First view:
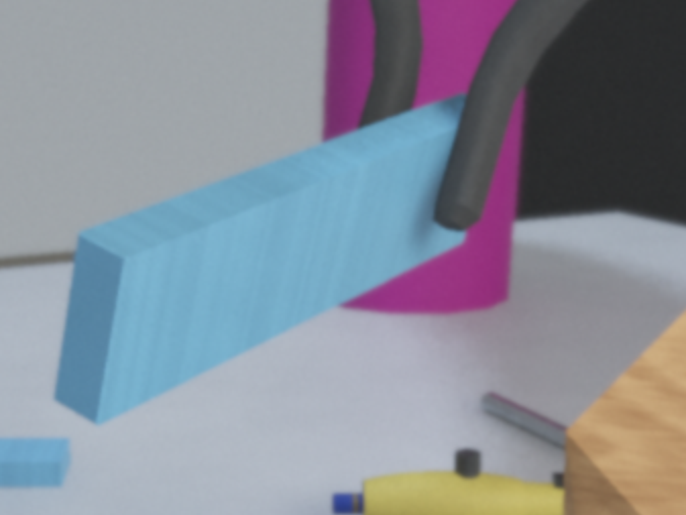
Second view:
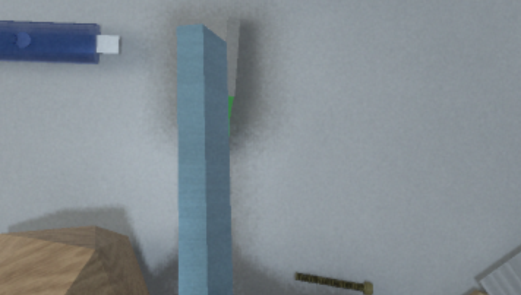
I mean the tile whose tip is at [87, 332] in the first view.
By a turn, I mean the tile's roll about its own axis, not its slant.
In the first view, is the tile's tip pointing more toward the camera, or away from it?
Toward
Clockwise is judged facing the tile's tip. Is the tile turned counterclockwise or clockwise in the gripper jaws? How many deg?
Clockwise, 17.8°
